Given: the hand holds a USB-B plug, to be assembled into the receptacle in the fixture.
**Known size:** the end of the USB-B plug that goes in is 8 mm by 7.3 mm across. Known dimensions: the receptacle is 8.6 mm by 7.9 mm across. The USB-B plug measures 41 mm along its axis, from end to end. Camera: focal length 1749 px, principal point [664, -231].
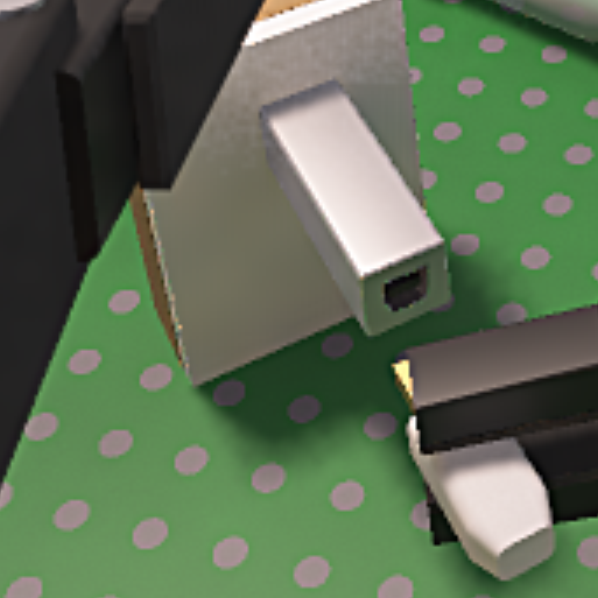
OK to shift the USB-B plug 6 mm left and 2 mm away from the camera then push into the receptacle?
Not yet. That move goes the wrong way. Shift the USB-B plug 6 mm right and 2 mm away from the camera. Then push it straight in.
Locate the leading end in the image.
[416, 369]
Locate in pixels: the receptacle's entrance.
[406, 290]
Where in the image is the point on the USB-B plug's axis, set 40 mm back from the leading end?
[523, 549]
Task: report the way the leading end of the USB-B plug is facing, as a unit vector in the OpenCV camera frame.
[-0.52, -0.45, 0.72]
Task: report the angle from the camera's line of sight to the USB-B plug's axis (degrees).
53°
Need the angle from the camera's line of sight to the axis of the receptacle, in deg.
50°
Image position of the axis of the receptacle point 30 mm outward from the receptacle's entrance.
[479, 408]
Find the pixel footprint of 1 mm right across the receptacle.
5.8
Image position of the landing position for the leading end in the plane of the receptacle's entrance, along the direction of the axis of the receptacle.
[376, 303]
